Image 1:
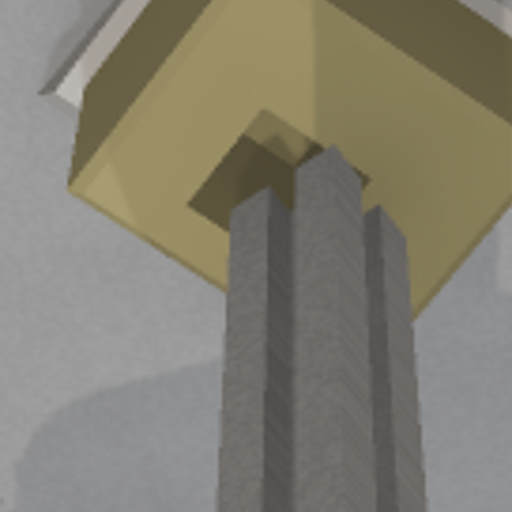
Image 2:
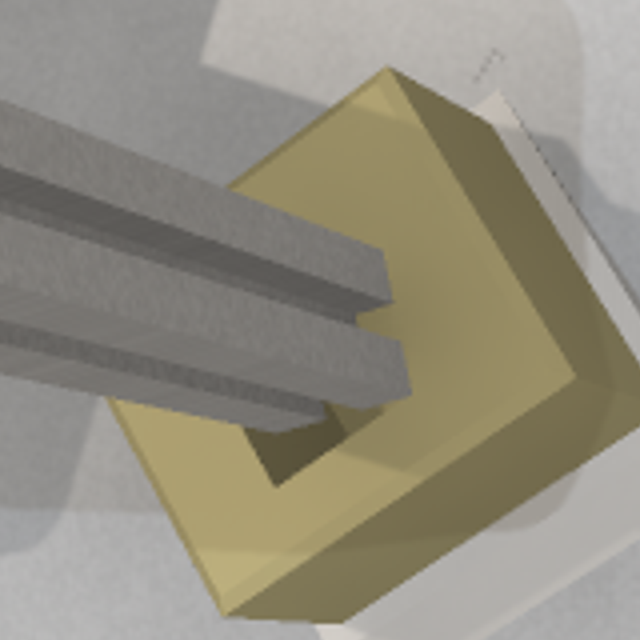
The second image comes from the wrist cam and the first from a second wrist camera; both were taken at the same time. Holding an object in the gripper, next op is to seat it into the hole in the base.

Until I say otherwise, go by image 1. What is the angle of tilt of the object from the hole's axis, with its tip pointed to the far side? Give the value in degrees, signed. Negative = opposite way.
0

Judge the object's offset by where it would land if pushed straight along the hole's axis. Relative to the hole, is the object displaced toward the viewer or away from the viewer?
Away from the viewer

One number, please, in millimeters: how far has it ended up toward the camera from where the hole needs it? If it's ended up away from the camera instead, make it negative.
-1.9 mm

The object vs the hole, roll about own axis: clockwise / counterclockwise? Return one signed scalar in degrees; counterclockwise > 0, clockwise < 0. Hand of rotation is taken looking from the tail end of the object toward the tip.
-19

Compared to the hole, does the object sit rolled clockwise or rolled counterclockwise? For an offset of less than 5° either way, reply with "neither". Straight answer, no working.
clockwise
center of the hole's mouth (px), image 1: (278, 192)
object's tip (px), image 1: (318, 224)
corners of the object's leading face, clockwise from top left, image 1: (230, 210), (334, 144), (406, 238), (303, 301)
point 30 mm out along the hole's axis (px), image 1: (275, 383)
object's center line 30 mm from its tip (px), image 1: (321, 421)
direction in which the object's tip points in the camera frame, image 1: [0.05, -0.39, 0.92]
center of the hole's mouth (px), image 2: (299, 380)
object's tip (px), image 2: (329, 342)
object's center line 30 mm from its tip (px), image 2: (113, 277)
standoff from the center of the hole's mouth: 1.8 mm
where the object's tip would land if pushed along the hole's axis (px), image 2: (340, 345)
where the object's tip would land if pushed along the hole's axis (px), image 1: (318, 213)

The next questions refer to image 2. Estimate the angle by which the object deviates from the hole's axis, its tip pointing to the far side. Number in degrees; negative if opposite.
0

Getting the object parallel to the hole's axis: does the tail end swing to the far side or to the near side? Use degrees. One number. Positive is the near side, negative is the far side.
0

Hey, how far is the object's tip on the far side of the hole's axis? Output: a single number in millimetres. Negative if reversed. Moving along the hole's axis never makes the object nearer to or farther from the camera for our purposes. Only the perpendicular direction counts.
-2.2

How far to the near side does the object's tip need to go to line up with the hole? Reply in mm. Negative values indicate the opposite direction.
-2.2
